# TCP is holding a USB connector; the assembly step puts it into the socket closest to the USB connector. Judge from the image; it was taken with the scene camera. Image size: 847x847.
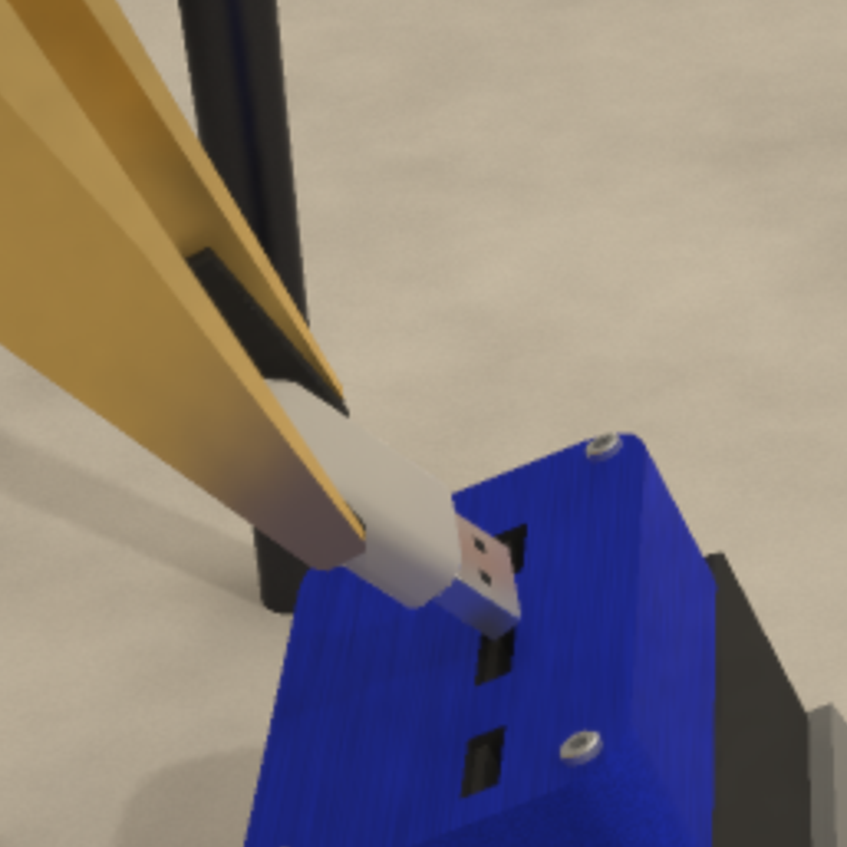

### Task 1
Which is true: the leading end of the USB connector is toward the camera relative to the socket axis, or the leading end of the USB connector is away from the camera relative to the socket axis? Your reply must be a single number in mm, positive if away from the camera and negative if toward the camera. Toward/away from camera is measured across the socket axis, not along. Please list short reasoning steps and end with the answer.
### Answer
Tip at (502, 594), socket at (495, 652)
Gap along the axis ≈ 4.2 mm
Pushed straight in, it lands at (517, 623)
Its miss has a component of 14.8 px away from the camera
Scale that way ≈ 3.78 px/mm
Offset = 14.8 / 3.78 = 3.9 mm
=> 3.9
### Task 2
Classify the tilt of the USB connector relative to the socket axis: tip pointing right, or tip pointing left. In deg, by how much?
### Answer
right, 22°
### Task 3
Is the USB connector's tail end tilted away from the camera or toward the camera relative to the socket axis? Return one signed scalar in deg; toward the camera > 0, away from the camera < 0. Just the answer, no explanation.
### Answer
14
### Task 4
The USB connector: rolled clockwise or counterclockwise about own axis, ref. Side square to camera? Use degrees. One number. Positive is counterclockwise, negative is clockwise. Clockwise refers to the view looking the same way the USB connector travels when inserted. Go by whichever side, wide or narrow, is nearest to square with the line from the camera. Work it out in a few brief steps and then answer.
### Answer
Across its tip, its midline runs from (487, 605) to (516, 584)
Square to the camera, that would run from (491, 611) to (513, 578)
So it's rolled about 31° clockwise
=> -31
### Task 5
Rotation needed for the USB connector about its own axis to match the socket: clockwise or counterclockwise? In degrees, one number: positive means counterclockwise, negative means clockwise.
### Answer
0
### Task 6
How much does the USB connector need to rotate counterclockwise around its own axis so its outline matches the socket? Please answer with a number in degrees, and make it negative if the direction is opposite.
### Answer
0
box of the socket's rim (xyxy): [473, 618, 517, 687]
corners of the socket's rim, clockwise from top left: (480, 632), (517, 618), (511, 672), (473, 687)
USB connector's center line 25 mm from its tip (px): (349, 493)
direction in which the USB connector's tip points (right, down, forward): [0.61, 0.49, 0.62]
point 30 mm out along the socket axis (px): (377, 440)
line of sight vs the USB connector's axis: 54°
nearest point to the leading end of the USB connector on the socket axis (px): (480, 623)
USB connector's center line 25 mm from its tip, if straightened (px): (404, 418)
